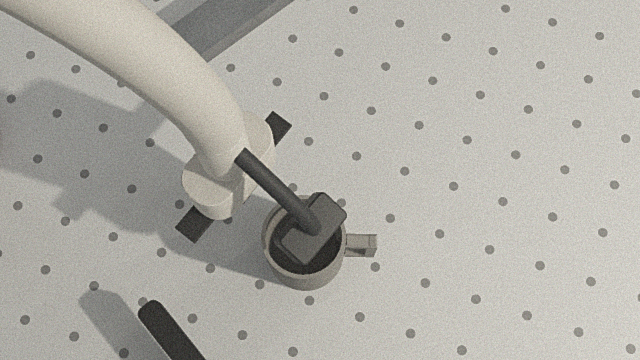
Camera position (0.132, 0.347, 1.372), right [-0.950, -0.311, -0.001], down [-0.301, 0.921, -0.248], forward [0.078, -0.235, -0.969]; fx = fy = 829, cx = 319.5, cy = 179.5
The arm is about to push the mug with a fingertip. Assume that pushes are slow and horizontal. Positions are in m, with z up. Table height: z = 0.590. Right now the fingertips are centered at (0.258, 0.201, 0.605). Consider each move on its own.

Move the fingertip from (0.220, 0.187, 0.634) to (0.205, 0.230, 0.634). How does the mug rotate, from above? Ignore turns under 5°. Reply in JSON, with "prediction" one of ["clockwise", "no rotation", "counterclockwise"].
{"prediction": "counterclockwise"}

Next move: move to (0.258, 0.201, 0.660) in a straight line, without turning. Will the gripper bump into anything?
No.

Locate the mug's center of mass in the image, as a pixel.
(311, 246)

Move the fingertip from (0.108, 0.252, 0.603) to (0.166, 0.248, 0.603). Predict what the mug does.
It slides, and turns clockwise by about 10° (seen from above).

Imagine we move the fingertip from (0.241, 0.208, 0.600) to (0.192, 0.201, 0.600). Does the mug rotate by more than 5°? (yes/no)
yes
